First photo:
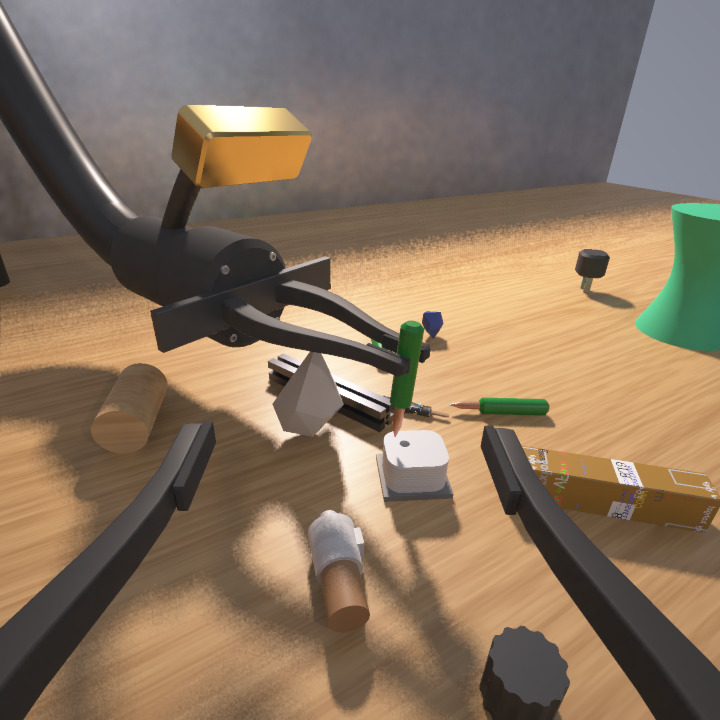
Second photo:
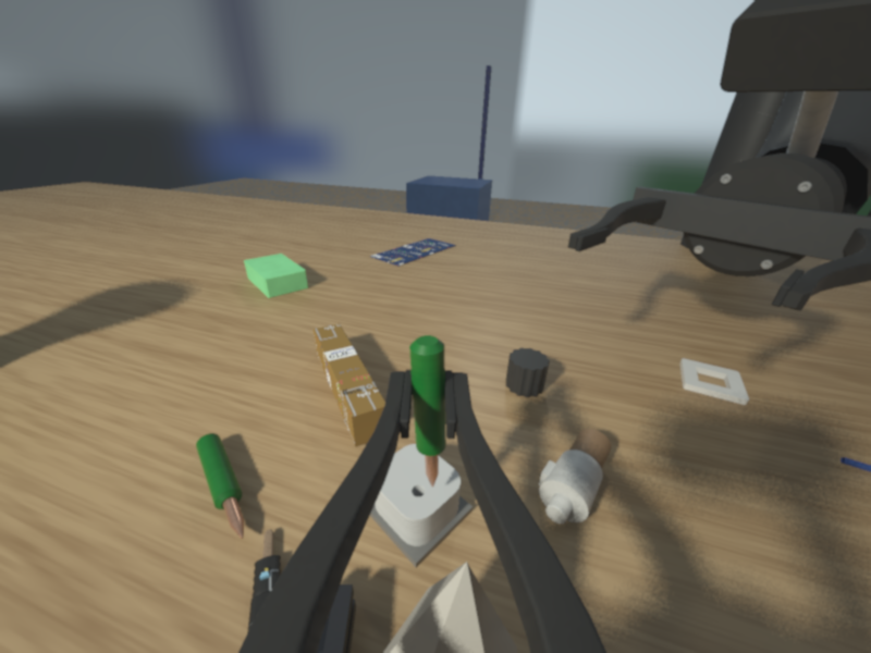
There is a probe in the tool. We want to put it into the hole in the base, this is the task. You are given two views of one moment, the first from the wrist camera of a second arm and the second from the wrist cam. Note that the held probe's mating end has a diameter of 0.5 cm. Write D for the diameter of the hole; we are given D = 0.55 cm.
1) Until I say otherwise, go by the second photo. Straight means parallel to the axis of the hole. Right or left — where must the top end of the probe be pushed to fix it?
It must be pushed to the right.
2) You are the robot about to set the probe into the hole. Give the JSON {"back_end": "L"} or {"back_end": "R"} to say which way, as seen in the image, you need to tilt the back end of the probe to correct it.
{"back_end": "R"}
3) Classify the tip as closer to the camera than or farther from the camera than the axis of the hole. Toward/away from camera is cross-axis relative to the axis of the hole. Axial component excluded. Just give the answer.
Closer
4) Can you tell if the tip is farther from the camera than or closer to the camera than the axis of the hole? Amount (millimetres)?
2.8 mm closer
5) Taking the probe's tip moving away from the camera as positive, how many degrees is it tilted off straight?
-3°
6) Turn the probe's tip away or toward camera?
away
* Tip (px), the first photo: [395, 436]
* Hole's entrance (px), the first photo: [404, 443]
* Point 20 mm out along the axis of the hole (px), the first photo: [407, 412]
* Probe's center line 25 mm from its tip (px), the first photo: [401, 395]
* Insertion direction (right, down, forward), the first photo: [-0.02, 0.87, 0.50]
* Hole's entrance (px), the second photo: [418, 490]
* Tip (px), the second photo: [432, 486]
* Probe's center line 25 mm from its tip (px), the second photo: [430, 436]
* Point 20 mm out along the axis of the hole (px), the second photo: [418, 455]
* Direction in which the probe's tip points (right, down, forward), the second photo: [0.02, 0.89, 0.45]
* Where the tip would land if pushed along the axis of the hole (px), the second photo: [432, 497]
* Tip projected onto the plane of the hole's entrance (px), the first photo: [394, 446]
